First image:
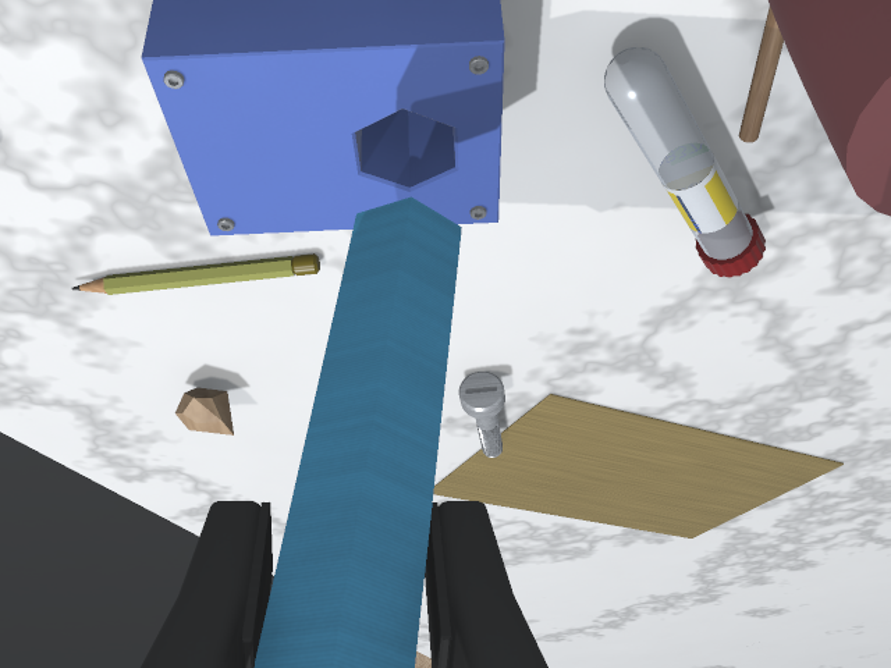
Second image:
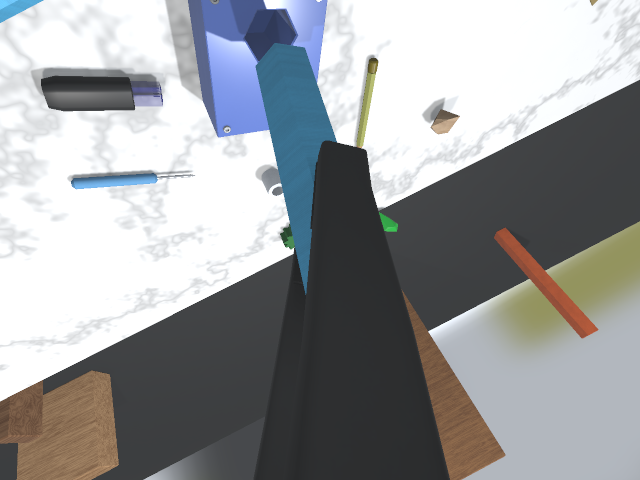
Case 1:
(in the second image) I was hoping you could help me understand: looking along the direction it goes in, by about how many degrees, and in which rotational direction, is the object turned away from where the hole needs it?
7° clockwise
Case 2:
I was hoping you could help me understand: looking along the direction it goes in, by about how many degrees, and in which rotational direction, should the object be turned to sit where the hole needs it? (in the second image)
7° counterclockwise
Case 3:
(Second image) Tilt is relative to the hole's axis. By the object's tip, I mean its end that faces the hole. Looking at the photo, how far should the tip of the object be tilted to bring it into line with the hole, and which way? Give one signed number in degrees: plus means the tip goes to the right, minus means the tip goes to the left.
-11°
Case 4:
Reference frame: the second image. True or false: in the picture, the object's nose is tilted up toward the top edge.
True
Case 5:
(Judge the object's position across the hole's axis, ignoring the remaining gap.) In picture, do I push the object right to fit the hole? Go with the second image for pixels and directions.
Yes
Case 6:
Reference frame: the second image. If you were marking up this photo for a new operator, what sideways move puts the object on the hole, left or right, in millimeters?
Right, 4.6 mm
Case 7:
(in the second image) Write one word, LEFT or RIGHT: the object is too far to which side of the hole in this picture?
LEFT
